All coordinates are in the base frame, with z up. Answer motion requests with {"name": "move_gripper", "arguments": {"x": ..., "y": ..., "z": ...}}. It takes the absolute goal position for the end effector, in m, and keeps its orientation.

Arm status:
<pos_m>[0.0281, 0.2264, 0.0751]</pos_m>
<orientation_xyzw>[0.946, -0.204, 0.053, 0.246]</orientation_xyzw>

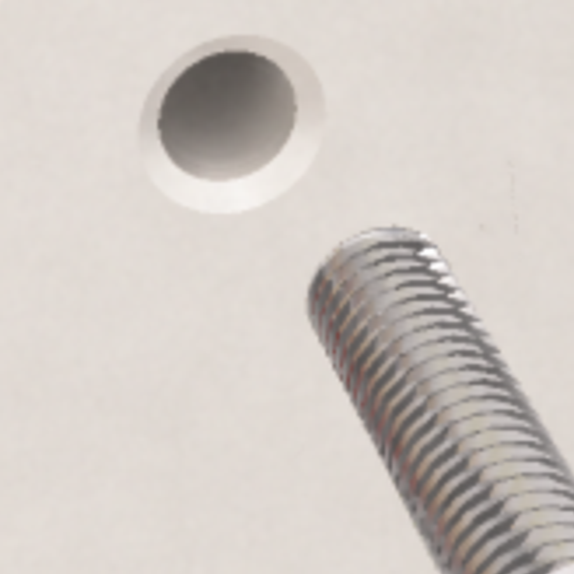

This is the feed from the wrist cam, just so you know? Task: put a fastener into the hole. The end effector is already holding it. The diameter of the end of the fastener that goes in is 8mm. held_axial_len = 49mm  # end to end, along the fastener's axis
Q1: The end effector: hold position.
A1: {"name": "move_gripper", "arguments": {"x": 0.0281, "y": 0.2264, "z": 0.0751}}
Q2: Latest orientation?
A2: [0.946, -0.204, 0.053, 0.246]
